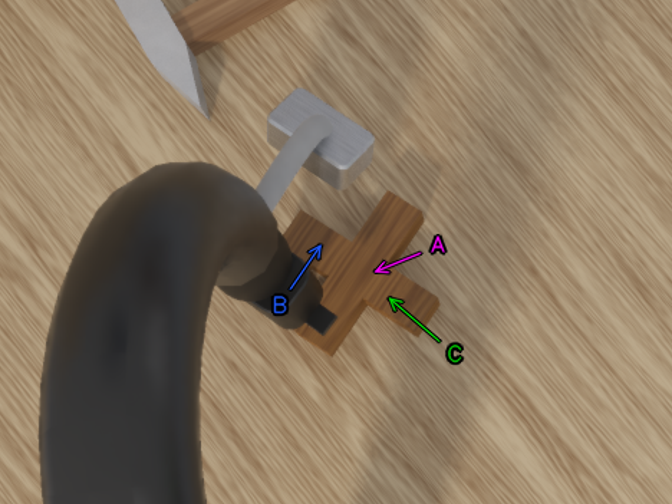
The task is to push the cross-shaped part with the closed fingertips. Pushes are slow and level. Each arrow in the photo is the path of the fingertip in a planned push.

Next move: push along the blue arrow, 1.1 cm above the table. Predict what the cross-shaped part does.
It slides, and turns clockwise by about 20° (seen from above).
